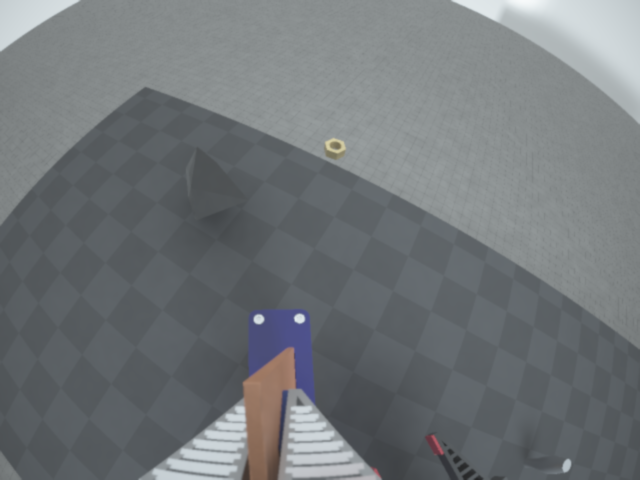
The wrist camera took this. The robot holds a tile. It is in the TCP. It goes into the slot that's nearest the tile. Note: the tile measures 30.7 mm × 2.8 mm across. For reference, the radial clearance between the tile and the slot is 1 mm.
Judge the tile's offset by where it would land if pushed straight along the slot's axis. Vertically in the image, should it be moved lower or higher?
Lower
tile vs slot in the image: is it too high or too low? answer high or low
high
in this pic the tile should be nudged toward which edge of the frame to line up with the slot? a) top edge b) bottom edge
b
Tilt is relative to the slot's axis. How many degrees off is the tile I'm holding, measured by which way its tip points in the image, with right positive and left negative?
5.2°
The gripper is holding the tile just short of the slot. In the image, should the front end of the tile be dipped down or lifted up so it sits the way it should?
down
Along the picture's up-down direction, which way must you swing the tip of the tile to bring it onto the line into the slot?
Downward
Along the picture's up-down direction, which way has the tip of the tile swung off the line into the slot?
Upward
